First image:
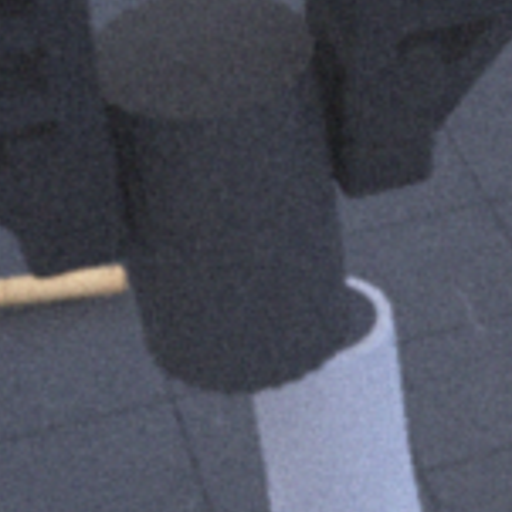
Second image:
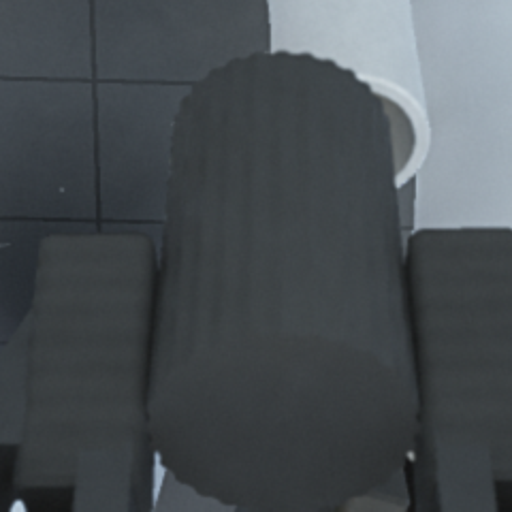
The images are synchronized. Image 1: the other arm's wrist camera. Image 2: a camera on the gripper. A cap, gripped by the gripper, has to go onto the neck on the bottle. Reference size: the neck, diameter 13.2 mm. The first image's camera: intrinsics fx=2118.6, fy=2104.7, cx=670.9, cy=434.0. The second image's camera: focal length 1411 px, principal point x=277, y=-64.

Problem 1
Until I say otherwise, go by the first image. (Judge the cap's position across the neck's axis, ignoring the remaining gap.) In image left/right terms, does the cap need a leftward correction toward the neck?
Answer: No
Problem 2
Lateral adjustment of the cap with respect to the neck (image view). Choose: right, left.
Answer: Right
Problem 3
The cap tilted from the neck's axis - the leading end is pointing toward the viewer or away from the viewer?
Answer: away
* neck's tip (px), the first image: x=316, y=318
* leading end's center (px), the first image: x=248, y=324
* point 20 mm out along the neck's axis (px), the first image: x=286, y=129
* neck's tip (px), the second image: x=350, y=141
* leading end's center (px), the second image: x=281, y=137
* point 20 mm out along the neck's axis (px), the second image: x=365, y=318
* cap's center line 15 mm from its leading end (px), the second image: x=282, y=272
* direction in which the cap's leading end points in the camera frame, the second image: [0.00, -0.54, 0.84]
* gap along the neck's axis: 0.6 mm
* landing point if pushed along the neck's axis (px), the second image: x=281, y=132
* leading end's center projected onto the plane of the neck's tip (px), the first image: x=249, y=329
